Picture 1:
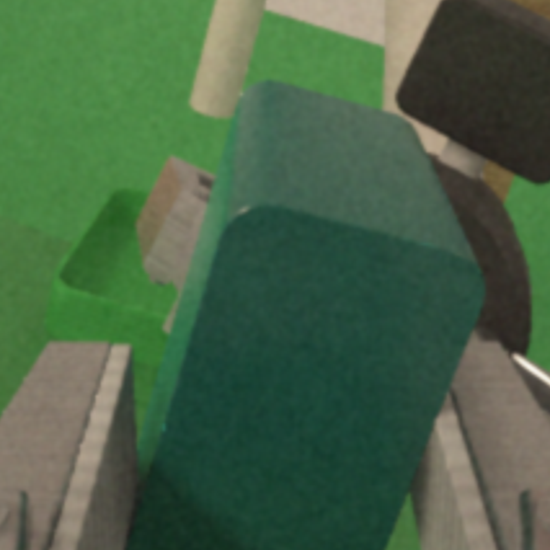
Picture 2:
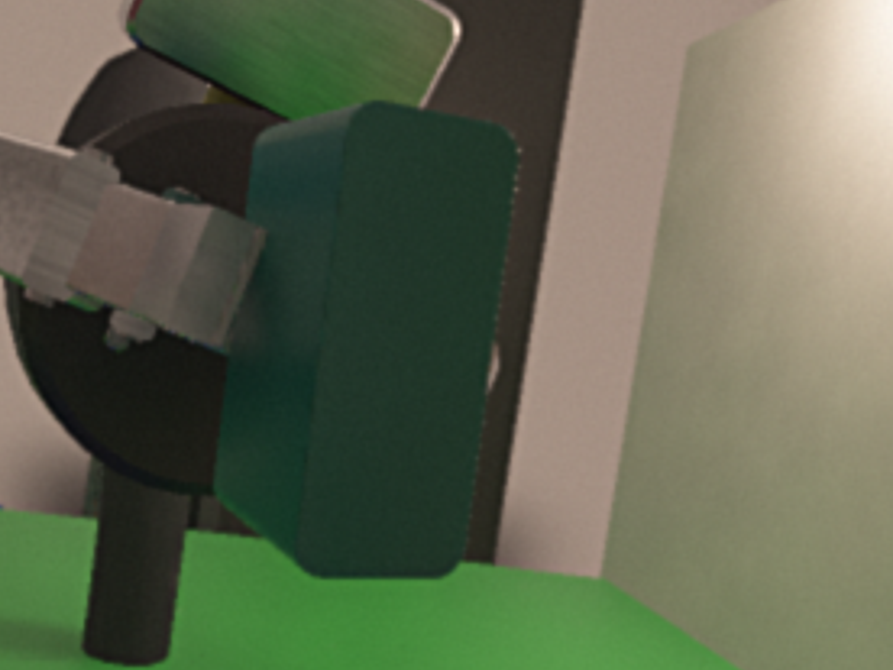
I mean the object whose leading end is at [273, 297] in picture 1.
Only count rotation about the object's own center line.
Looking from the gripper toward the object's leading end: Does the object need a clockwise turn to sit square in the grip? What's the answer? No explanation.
no
